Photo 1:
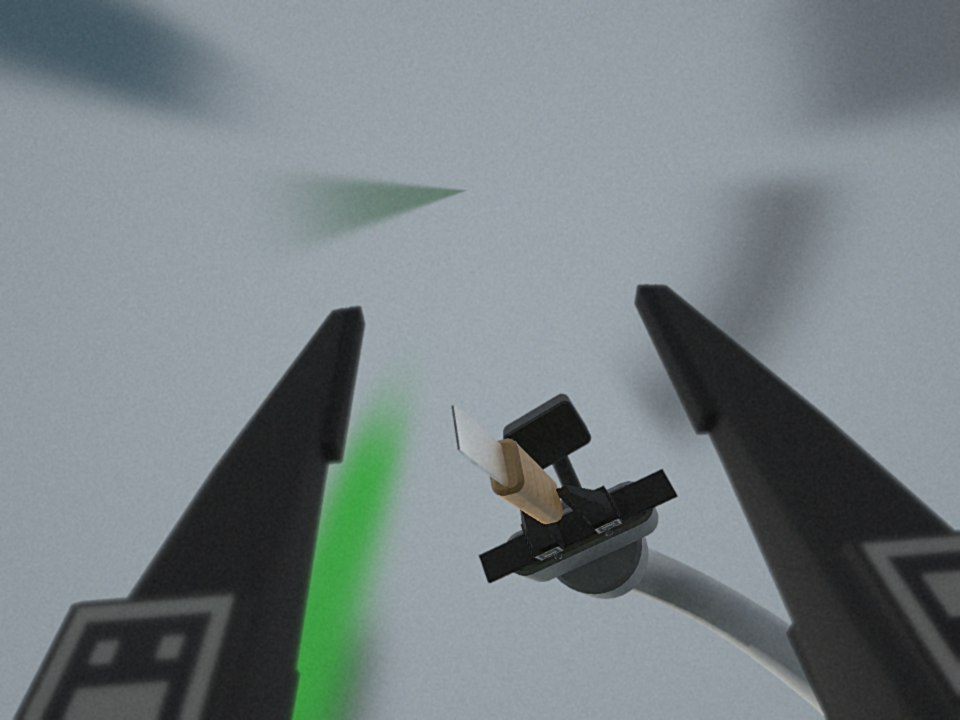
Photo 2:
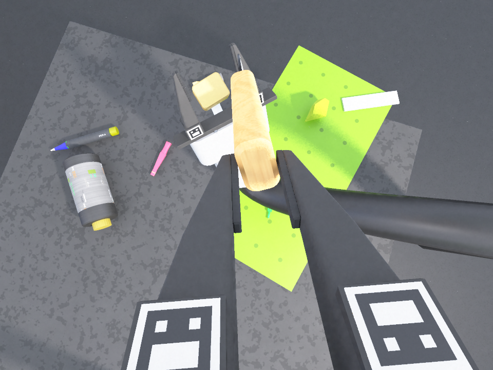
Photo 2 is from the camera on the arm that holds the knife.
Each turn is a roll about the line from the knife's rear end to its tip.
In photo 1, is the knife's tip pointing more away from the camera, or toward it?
Toward
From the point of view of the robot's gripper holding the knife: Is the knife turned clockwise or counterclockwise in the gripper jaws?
Counterclockwise
